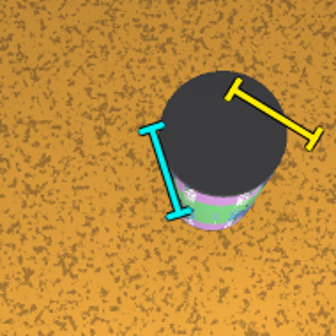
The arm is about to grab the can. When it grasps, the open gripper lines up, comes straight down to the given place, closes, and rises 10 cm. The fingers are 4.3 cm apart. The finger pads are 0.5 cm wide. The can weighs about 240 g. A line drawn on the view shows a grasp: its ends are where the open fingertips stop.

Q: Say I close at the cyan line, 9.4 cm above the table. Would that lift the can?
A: No.
